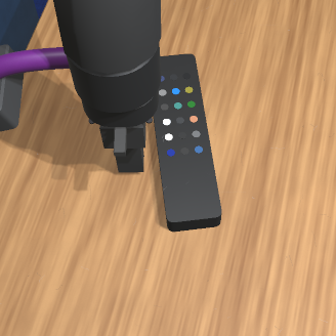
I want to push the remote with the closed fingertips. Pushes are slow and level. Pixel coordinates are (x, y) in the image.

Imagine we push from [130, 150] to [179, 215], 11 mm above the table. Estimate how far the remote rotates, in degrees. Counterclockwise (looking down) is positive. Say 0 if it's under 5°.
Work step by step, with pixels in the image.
In the image, it goes mostly down.
The center of mass is at [182, 137].
The push's line passes left of the center of mass.
Pushing down, left of the center of mass, turns it counterclockwise.
Answer: 11
